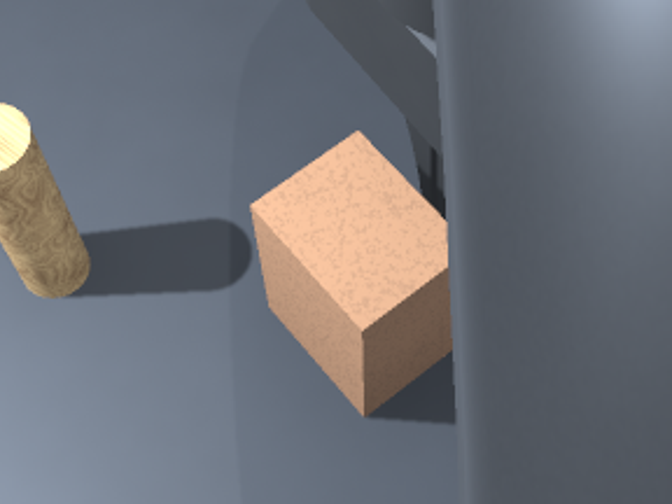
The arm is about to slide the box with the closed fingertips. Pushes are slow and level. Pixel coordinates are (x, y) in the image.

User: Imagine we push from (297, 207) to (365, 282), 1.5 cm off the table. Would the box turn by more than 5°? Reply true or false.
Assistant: true
